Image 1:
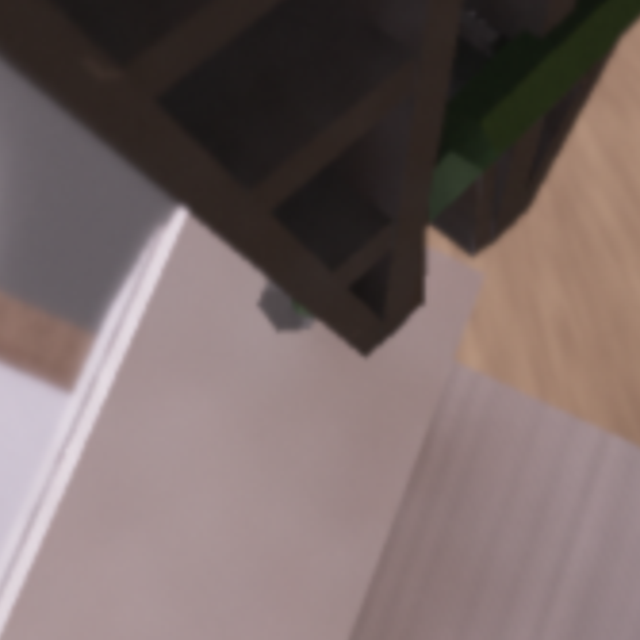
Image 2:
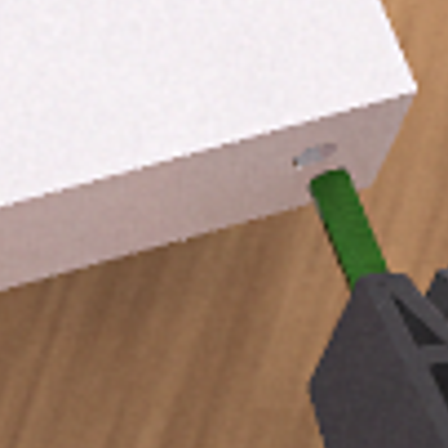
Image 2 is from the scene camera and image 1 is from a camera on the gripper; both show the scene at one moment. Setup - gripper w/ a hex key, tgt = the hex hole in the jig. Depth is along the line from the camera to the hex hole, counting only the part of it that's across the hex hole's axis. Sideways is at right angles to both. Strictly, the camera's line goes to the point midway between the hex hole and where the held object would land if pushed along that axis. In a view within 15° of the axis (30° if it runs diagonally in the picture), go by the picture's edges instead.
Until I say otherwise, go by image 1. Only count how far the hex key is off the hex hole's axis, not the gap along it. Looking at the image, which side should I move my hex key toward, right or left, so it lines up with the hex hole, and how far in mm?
Left, 1.2 mm
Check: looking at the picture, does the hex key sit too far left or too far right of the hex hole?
Too far right
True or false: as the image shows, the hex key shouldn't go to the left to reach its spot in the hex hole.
False
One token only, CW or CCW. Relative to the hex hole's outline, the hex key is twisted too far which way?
CW
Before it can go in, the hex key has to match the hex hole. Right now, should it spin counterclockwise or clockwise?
counterclockwise
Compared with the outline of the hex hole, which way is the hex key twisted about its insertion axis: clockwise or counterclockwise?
It's twisted clockwise.
